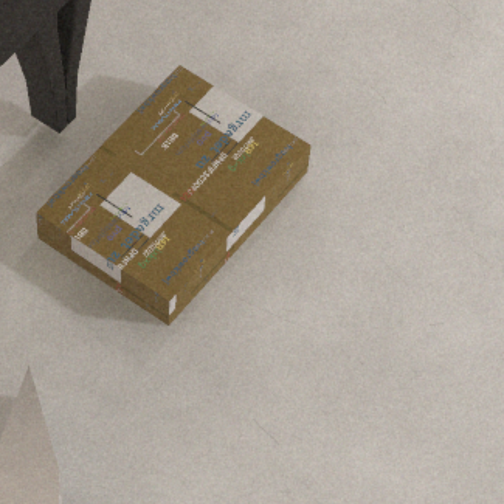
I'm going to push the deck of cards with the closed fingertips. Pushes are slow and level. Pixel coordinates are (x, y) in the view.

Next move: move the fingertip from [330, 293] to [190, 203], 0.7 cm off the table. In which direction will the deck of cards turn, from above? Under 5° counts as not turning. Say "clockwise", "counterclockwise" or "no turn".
no turn

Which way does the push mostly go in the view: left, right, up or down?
left
